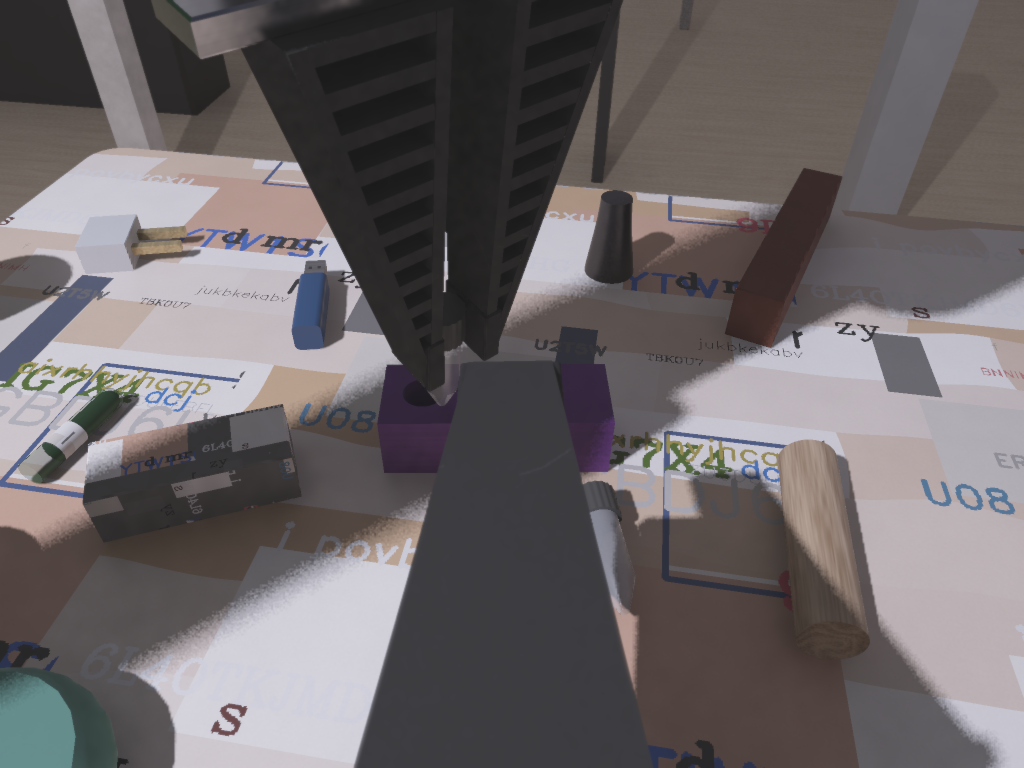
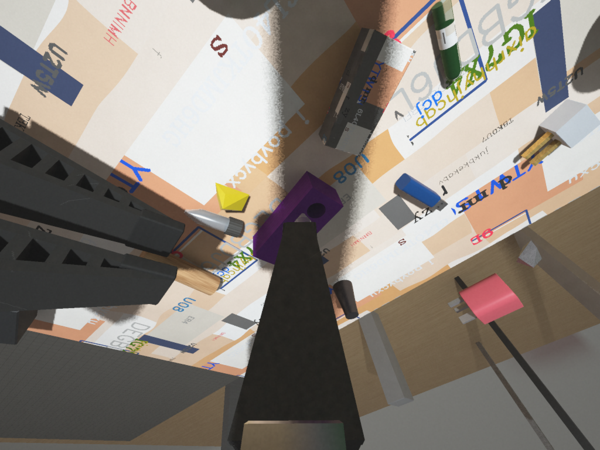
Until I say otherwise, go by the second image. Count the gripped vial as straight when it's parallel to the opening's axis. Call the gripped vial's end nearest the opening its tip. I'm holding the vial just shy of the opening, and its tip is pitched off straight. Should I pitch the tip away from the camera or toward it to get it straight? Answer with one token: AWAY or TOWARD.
TOWARD
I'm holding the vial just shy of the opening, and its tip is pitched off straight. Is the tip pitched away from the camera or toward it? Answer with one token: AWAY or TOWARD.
AWAY
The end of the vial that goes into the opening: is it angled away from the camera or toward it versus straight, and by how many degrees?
Away from the camera, 5°
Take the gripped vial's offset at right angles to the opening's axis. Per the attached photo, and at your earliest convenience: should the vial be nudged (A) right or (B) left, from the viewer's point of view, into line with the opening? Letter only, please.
A
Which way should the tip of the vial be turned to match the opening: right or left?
Left
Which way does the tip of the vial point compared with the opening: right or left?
Right
